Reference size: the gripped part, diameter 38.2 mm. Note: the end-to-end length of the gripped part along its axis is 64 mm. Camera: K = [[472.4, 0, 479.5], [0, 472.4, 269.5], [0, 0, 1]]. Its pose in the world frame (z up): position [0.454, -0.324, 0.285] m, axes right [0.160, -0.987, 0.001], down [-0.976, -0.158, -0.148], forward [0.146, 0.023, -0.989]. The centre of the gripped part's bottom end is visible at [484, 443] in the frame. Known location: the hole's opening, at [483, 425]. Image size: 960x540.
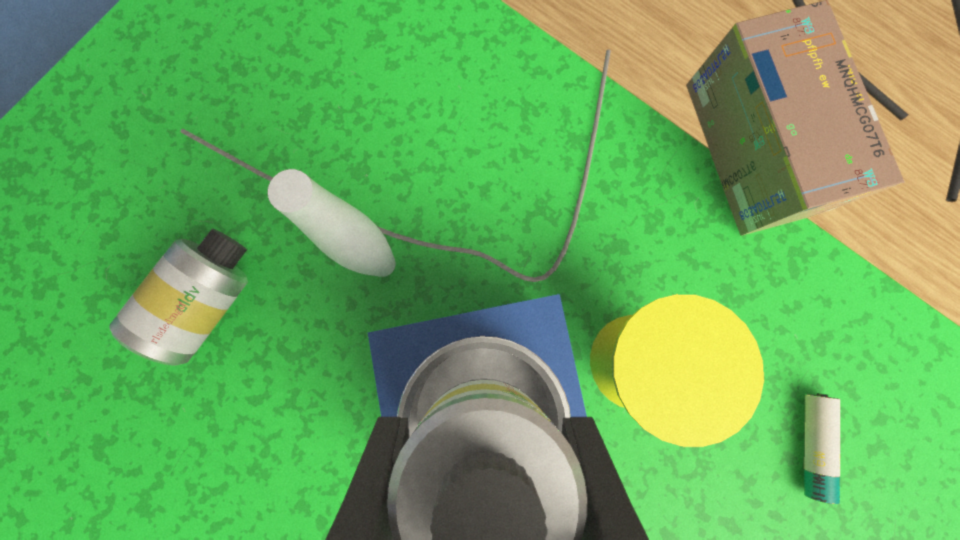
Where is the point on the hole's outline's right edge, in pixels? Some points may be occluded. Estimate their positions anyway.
[559, 425]
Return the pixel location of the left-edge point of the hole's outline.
[408, 425]
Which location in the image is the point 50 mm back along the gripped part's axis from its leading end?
[487, 500]
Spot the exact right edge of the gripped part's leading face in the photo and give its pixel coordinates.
[541, 443]
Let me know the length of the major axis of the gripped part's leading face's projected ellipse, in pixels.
120 px
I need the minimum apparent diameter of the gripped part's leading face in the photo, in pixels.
114 px
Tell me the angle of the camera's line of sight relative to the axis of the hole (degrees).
10 degrees
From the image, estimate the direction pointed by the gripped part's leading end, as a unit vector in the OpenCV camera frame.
[0.00, 0.15, 0.99]
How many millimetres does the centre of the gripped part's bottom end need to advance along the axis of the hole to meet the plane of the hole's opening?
Hard to tell when looking along the axis: roughly 0 to 8 mm. A look from the side would help.
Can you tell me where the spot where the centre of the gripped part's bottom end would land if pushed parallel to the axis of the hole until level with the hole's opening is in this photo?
[484, 440]
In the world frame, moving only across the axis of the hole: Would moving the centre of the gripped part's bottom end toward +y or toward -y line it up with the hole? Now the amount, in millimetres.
+y, 0.7 mm
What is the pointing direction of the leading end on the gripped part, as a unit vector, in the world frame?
[0.00, 0.00, -1.00]
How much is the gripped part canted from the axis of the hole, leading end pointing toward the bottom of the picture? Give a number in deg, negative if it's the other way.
0
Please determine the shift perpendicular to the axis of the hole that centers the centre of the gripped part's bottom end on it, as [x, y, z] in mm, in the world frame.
[4.3, 0.7, 0.0]
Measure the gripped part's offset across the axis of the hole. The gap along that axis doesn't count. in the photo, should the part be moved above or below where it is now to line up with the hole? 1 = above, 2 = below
1
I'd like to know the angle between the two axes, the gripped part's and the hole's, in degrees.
0 degrees
